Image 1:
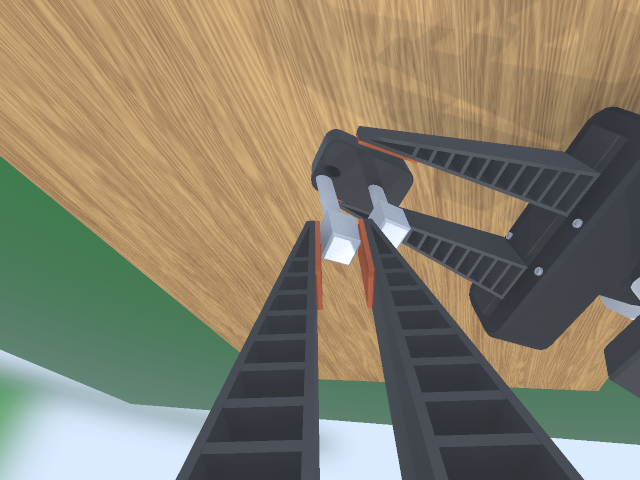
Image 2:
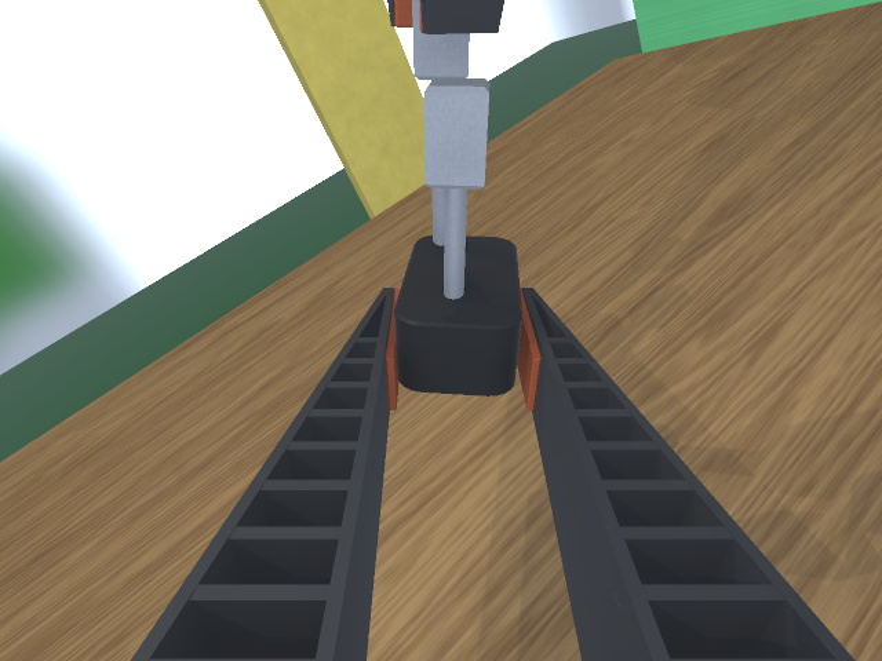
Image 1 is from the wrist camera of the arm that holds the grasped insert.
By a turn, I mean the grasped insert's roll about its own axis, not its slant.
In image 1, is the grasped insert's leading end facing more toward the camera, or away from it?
away

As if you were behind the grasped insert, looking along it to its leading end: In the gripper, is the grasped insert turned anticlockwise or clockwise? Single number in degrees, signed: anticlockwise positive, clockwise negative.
-24

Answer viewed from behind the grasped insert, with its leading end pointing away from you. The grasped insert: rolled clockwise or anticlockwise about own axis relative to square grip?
clockwise
